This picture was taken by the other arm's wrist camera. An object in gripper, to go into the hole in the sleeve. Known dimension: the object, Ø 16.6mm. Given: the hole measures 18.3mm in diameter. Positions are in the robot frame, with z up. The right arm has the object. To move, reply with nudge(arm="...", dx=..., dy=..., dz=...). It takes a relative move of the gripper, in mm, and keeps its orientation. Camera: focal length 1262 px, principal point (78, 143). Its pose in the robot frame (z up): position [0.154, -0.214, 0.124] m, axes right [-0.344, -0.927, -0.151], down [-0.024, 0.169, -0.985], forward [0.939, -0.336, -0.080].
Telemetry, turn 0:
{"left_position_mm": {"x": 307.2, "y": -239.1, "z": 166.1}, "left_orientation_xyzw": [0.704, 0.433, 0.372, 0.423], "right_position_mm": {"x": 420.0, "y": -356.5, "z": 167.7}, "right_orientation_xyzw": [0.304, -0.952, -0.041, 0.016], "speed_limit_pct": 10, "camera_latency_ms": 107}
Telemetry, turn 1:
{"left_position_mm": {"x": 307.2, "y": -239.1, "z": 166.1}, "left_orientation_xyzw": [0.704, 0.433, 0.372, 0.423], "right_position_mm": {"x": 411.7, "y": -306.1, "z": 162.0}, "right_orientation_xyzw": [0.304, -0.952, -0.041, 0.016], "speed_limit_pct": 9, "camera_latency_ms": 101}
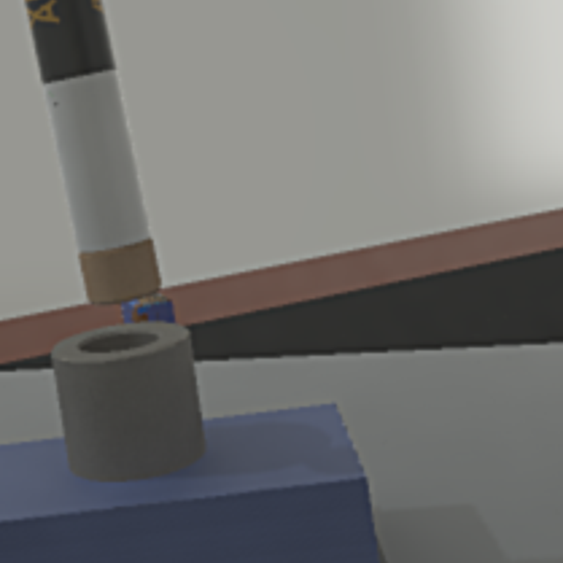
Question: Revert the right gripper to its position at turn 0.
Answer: nudge(arm="right", dx=8.3, dy=-50.4, dz=5.7)

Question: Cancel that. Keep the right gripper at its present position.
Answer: nudge(arm="right", dx=0.0, dy=0.0, dz=0.0)
